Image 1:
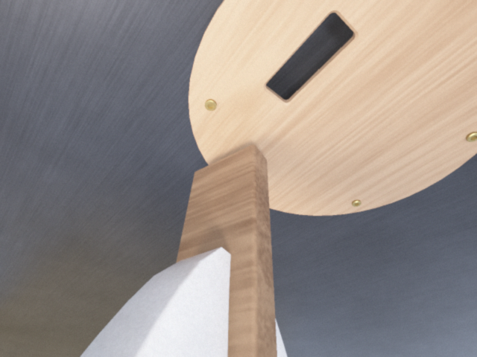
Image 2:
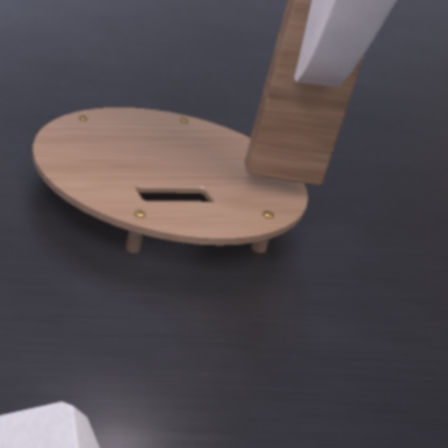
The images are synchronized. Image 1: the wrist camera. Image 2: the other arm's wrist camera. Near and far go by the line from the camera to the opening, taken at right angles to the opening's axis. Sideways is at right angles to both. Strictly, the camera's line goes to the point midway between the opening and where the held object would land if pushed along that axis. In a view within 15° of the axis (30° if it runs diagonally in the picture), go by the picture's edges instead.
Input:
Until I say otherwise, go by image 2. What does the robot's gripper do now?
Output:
Twist the held insert 18.9° anticlockwise, as seen from its back end. Shift the held insert 35 mm to the left and 25 mm nearer to the camera. Then guide it straight in.
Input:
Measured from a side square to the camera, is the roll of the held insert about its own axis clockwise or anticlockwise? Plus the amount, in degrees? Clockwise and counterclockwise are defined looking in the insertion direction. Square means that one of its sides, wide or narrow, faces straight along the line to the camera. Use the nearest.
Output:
15.9° anticlockwise
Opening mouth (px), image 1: (307, 63)
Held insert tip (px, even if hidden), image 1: (229, 165)
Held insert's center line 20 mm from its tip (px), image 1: (226, 207)
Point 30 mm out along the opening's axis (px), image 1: (326, 119)
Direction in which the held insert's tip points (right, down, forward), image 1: [0.04, -0.72, 0.70]
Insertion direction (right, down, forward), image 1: [0.03, -0.71, 0.70]
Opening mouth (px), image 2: (174, 193)
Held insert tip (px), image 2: (281, 175)
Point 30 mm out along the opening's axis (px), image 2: (190, 122)
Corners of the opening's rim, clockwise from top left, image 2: (135, 186), (203, 186), (215, 201), (143, 200)
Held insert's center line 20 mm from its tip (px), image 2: (295, 128)
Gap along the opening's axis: 7 mm
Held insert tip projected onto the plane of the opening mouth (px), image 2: (277, 190)
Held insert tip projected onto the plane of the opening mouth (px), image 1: (230, 153)
